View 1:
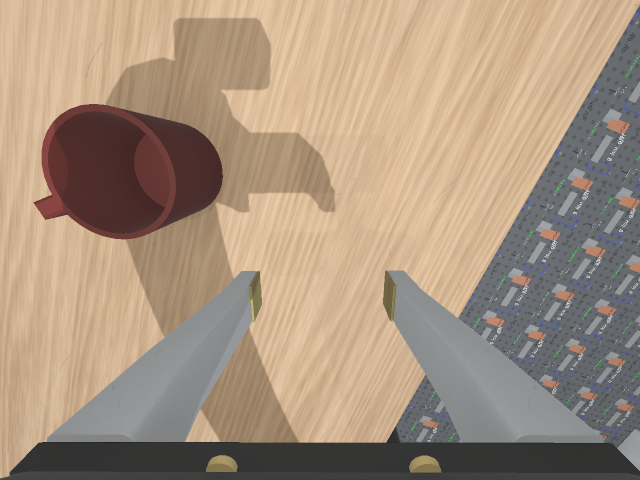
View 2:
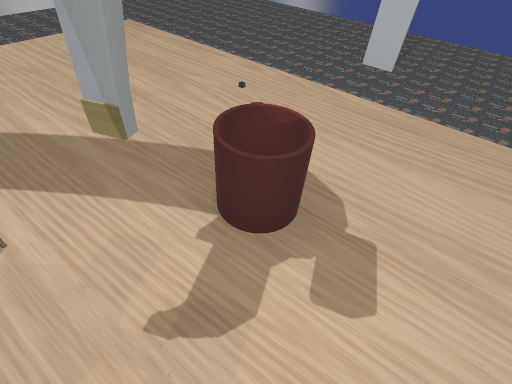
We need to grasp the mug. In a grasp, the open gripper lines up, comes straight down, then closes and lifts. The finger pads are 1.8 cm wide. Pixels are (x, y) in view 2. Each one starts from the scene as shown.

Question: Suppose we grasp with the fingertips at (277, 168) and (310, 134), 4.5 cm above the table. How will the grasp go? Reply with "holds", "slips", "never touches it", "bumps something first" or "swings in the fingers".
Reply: holds

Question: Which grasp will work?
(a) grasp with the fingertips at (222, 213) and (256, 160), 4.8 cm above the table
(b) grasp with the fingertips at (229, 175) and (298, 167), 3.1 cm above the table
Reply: (a)

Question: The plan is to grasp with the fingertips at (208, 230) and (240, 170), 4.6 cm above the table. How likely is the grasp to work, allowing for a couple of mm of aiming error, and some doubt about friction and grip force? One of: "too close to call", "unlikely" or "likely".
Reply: likely

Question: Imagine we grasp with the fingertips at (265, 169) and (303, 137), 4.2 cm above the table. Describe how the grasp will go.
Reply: It's held firmly, and lifts cleanly.

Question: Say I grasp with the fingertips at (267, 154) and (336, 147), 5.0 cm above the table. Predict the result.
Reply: It's held firmly, and lifts cleanly.

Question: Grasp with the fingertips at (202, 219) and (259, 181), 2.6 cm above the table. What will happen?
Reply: It's held firmly, and lifts cleanly.
